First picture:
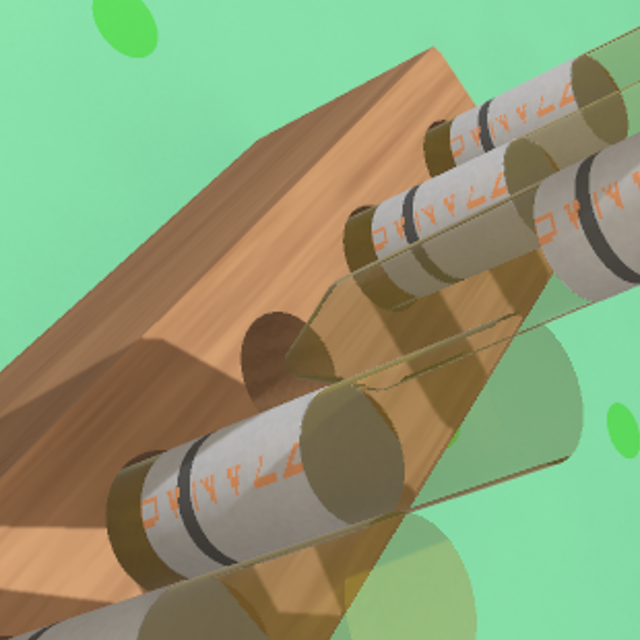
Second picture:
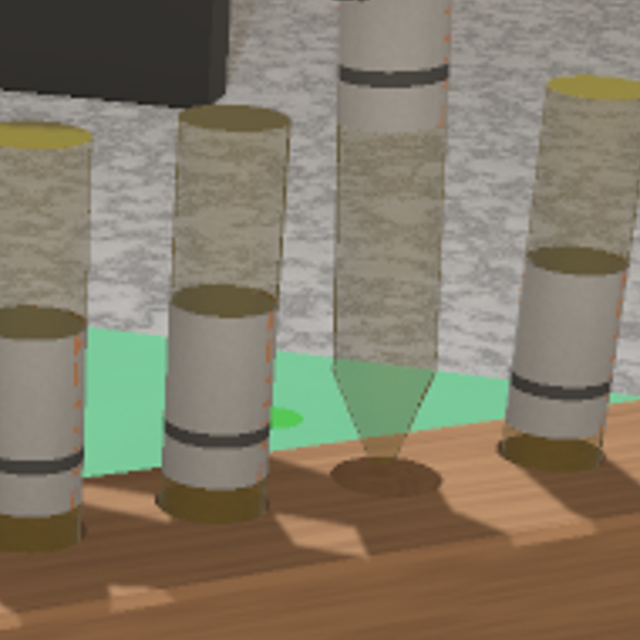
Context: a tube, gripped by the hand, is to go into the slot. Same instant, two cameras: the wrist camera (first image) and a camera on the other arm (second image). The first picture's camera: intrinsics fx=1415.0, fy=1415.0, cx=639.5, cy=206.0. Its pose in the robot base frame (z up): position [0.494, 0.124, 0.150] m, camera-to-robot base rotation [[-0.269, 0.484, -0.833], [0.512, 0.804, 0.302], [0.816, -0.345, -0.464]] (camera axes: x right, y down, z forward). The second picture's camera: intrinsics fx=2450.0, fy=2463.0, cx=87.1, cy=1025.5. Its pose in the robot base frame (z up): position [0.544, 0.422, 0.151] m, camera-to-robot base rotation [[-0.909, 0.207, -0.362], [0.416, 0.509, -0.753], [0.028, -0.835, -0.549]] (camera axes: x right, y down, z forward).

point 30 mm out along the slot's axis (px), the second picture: (410, 237)

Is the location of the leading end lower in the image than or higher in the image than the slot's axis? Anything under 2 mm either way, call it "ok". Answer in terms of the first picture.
ok

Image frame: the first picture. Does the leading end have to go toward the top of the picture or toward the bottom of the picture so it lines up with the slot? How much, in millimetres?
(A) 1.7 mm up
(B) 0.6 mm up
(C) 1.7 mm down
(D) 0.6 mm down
D
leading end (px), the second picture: (381, 461)
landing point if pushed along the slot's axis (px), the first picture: (284, 369)

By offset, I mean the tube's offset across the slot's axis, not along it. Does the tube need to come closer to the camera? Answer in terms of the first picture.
No.

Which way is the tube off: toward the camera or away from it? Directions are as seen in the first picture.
Toward the camera, 0.7 mm.
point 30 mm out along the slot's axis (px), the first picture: (497, 287)
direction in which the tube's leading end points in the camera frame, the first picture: [-0.78, 0.35, 0.52]
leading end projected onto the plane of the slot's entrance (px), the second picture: (380, 475)

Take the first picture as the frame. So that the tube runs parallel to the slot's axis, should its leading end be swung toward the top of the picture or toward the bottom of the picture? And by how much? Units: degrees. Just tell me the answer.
up, 1°
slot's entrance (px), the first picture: (290, 372)
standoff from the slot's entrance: 1.8 mm

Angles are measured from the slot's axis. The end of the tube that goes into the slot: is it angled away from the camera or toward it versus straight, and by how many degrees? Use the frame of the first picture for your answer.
Away from the camera, 3°

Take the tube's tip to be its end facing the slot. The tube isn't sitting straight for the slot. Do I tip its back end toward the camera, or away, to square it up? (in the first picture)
Away
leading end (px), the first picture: (296, 364)
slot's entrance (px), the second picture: (386, 476)
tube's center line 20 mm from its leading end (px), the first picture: (422, 307)
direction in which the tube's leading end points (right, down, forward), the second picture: [0.03, 0.84, 0.54]

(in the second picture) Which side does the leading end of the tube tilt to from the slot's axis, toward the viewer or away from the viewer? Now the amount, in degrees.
0°
